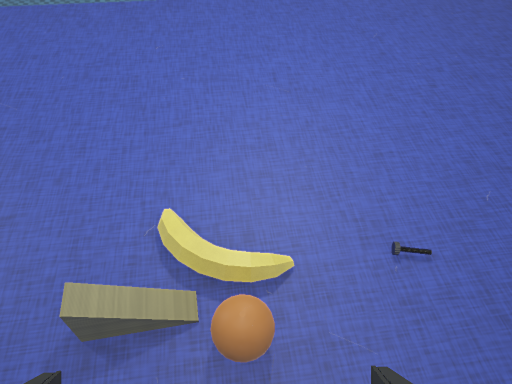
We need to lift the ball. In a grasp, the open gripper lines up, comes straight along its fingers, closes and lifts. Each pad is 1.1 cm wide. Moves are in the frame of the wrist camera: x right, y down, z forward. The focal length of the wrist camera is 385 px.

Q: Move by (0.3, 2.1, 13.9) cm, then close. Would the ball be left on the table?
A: No
